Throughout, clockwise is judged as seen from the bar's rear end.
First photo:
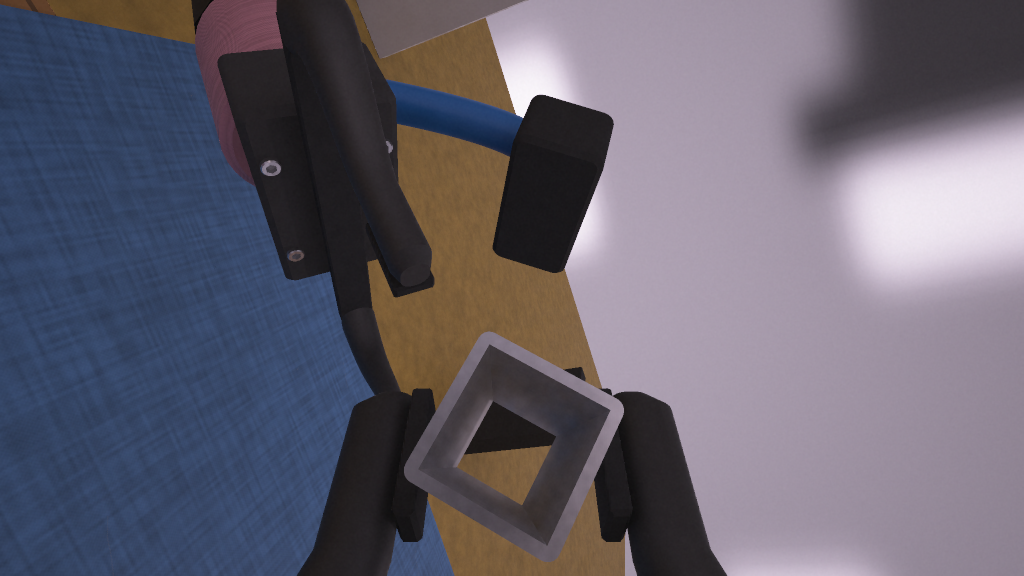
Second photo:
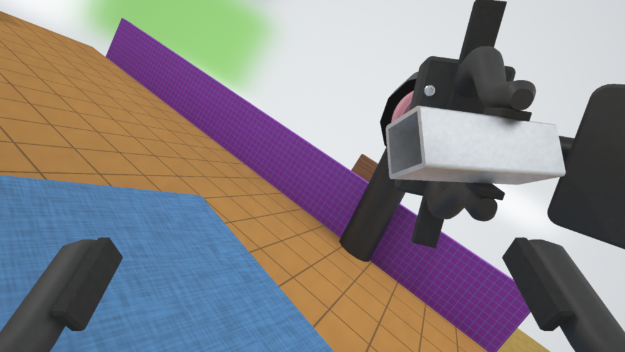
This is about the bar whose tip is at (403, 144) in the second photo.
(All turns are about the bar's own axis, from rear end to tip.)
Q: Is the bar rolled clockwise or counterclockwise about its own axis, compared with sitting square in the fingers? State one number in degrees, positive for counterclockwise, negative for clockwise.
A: -28.5
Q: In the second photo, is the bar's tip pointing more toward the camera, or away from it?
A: Toward
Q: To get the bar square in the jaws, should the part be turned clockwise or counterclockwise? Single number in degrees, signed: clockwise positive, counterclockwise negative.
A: -28.5
